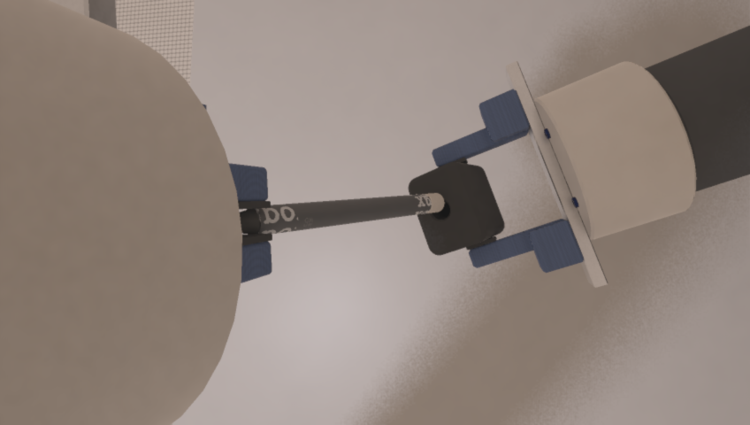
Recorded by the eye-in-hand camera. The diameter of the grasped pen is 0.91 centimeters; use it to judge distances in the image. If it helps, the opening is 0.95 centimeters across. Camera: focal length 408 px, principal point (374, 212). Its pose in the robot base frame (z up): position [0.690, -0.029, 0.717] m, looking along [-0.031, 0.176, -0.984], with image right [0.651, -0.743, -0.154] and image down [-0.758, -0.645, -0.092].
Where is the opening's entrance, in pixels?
(440, 210)
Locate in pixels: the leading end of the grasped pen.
(437, 202)
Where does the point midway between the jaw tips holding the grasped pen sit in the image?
(256, 221)
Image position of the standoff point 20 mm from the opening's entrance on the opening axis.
(424, 212)
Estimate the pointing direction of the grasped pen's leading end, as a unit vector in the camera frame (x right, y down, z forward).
[0.66, -0.07, 0.74]
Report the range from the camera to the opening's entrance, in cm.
20.0 cm
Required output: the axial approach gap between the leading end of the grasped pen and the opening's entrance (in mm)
0.9 mm
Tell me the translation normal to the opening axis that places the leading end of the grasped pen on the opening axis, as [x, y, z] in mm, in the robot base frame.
[-2.2, -3.2, -0.2]
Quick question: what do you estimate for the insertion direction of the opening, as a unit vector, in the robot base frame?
[0.33, -0.17, -0.93]
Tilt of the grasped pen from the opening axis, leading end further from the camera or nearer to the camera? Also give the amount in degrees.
nearer, 12.7°
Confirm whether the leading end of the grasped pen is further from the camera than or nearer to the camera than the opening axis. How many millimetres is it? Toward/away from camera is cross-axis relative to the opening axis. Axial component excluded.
further, 0.6 mm
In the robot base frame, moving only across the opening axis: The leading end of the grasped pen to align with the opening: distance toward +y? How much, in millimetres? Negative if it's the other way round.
-3.2
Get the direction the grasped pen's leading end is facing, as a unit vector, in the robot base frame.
[0.47, -0.31, -0.83]
